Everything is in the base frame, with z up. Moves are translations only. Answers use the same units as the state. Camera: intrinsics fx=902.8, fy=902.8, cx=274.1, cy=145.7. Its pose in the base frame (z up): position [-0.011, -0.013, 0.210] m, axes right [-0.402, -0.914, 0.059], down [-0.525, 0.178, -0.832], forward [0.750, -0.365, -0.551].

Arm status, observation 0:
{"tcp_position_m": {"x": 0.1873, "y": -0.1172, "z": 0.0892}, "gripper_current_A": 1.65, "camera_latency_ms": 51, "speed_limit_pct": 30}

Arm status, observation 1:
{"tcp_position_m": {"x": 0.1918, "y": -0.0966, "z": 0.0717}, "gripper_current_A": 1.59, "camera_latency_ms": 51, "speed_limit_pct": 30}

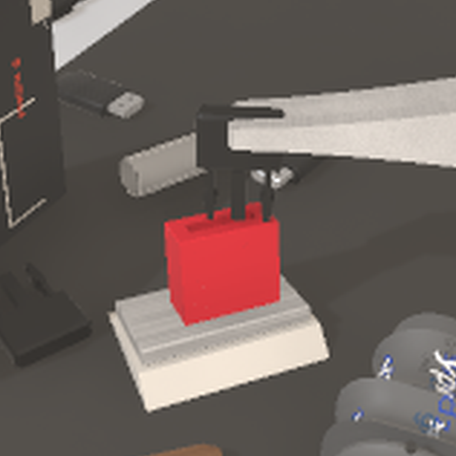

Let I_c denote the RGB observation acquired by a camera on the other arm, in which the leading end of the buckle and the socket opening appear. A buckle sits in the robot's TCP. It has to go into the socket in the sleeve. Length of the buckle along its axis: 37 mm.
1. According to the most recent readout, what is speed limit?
30%
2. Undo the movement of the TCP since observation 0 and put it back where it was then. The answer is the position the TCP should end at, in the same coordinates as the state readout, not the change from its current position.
{"x": 0.1873, "y": -0.1172, "z": 0.0892}
